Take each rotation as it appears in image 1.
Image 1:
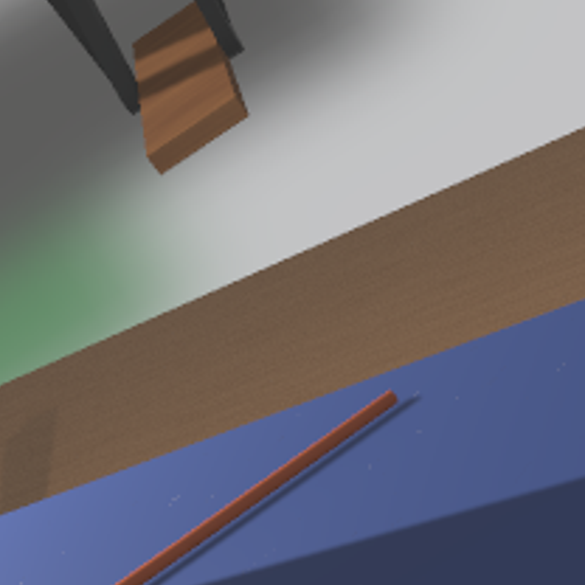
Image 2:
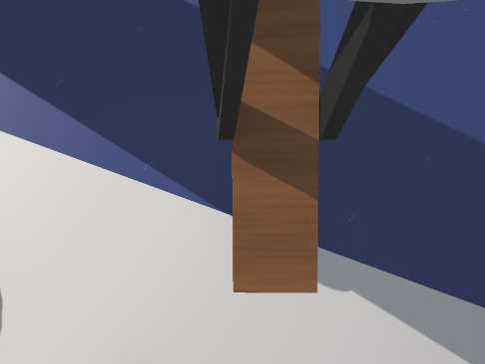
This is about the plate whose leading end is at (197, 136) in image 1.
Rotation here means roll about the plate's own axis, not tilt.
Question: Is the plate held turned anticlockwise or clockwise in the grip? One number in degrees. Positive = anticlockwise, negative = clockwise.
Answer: 4

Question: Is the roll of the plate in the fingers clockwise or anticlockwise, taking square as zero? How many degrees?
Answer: 4° anticlockwise
